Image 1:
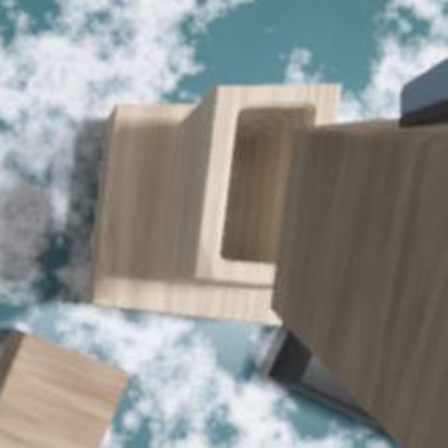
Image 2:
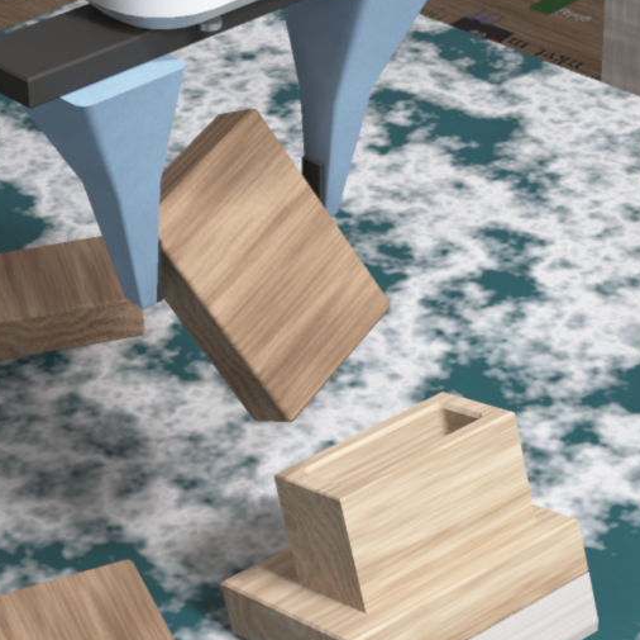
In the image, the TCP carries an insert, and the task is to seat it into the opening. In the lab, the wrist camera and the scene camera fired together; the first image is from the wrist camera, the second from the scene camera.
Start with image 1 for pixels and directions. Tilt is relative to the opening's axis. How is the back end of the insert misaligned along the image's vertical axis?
Tilted down
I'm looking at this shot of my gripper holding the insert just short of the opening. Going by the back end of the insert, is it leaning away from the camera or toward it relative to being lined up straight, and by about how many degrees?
Toward the camera, 14.4°
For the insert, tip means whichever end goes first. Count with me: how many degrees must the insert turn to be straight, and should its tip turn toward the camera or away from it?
14.4 degrees, toward the camera.
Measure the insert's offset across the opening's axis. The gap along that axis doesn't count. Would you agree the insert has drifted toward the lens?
Yes
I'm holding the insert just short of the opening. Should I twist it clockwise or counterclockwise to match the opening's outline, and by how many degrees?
Clockwise, 7.3 degrees.
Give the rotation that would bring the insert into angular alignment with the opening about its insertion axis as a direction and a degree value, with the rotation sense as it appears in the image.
clockwise 7.3 deg
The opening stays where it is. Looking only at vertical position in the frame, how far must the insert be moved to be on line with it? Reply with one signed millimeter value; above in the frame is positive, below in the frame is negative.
+11.9 mm
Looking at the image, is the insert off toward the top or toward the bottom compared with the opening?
It's off toward the bottom of the image.
